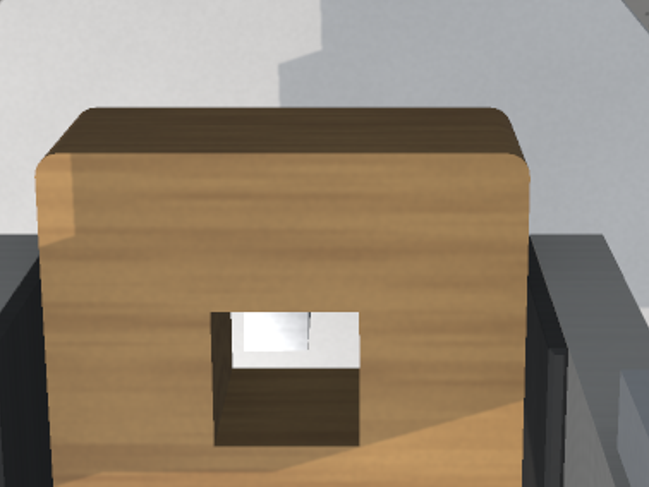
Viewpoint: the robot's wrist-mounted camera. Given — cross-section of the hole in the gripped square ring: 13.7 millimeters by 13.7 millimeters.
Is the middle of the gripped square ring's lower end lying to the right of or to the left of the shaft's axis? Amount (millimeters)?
right, 2 mm
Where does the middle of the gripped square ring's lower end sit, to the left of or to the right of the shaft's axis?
right
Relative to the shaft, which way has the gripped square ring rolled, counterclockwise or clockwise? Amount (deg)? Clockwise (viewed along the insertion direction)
counterclockwise, 1°
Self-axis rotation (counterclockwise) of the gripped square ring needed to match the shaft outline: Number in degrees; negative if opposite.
-1
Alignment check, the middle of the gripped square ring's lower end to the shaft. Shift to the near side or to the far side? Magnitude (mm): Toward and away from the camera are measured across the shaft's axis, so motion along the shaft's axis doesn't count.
far side, 3 mm
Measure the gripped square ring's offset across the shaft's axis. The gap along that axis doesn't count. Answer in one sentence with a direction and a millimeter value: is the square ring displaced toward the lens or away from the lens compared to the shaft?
It is displaced 3 mm toward the lens.
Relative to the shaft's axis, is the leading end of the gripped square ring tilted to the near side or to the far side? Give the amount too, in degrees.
far side, 1°
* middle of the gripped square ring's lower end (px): [296, 308]
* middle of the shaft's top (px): [276, 322]
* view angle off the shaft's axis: 30°
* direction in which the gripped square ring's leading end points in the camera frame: [0.00, -0.18, 0.98]
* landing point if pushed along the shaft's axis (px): [297, 298]
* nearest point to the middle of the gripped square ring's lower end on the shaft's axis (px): [274, 332]
